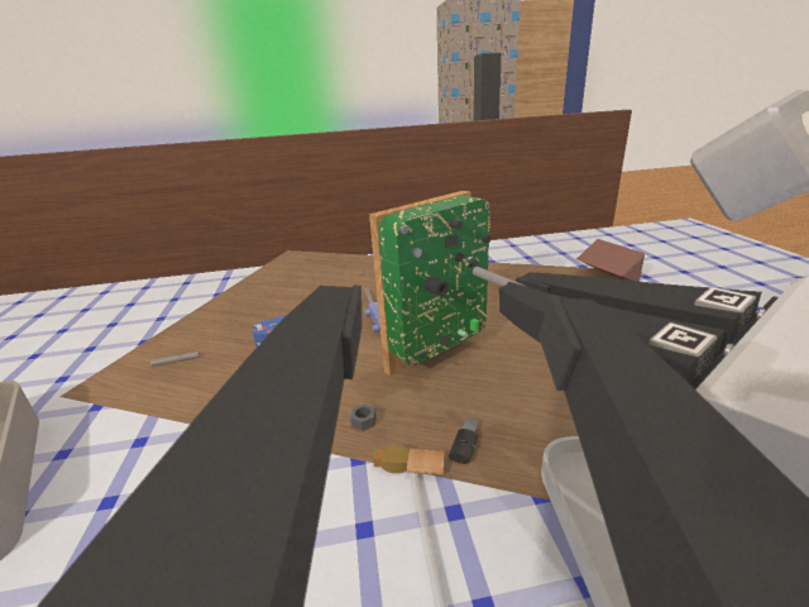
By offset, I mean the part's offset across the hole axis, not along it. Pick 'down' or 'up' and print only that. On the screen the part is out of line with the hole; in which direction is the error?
up
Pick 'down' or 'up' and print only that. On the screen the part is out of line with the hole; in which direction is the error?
up
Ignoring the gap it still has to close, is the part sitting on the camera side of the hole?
Yes
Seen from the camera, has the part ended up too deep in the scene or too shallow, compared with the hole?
Too shallow
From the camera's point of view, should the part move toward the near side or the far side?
Toward the far side.
